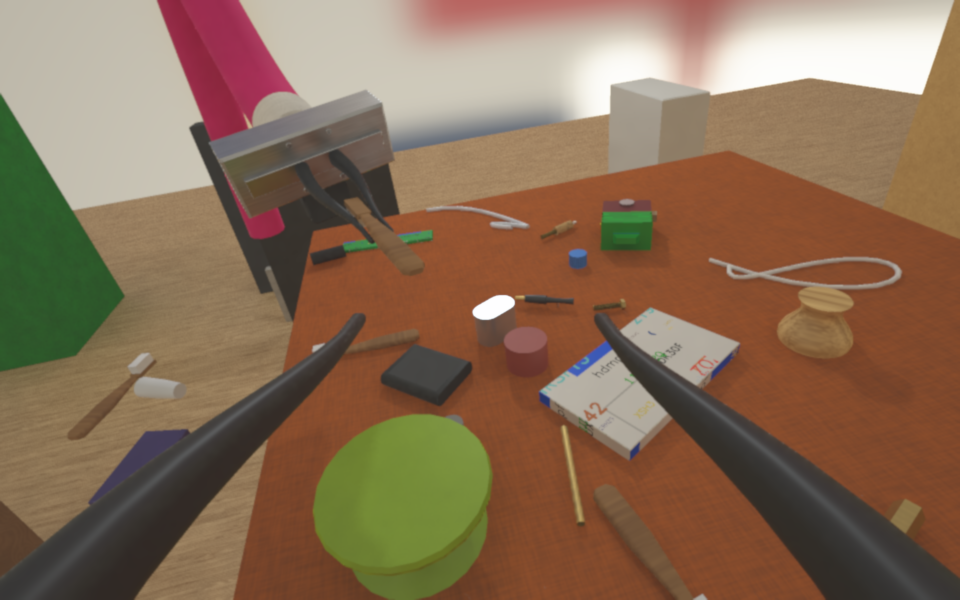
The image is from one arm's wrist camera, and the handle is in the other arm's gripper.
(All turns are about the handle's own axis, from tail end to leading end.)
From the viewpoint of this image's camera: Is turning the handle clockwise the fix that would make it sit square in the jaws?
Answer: No
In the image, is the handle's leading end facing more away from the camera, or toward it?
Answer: Toward
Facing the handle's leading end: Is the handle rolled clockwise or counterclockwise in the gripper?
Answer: Clockwise
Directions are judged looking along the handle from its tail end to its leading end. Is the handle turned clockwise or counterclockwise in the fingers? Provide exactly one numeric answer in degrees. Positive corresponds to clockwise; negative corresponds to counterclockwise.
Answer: -13
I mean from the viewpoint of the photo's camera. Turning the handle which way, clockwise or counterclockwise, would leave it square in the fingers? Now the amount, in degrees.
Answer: 13 degrees counterclockwise
